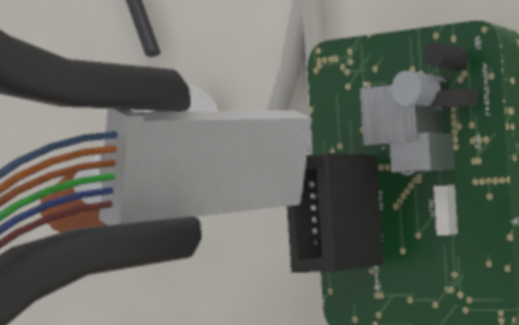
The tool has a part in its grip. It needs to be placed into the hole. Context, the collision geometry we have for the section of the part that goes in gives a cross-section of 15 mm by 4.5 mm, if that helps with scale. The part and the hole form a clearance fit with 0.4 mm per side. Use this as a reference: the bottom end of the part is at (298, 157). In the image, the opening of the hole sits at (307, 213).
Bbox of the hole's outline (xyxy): [291, 166, 322, 260]
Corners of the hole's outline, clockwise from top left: (291, 168), (316, 166), (322, 259), (298, 260)
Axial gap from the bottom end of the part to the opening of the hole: 2.4 mm
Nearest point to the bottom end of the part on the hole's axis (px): (296, 214)
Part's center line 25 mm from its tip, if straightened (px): (159, 154)
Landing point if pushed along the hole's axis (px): (309, 157)
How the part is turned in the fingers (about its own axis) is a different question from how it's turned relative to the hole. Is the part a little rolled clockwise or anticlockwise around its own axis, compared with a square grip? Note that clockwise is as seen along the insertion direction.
Clockwise
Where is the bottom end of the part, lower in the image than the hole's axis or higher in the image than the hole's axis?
Higher
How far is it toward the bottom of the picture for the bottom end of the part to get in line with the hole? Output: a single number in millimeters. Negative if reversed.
9.5
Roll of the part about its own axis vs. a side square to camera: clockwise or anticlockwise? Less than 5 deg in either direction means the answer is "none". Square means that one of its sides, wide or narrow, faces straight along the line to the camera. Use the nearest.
Clockwise
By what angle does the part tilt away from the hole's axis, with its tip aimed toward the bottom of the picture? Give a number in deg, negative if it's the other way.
-4
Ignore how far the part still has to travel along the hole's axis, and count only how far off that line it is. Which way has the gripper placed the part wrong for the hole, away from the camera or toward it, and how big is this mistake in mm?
Toward the camera, 0.9 mm.
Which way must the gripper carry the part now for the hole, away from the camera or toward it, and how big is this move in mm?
Away from the camera, 0.9 mm.
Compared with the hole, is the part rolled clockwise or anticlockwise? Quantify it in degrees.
Clockwise, 21 deg
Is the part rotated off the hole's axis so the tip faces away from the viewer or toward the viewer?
Toward
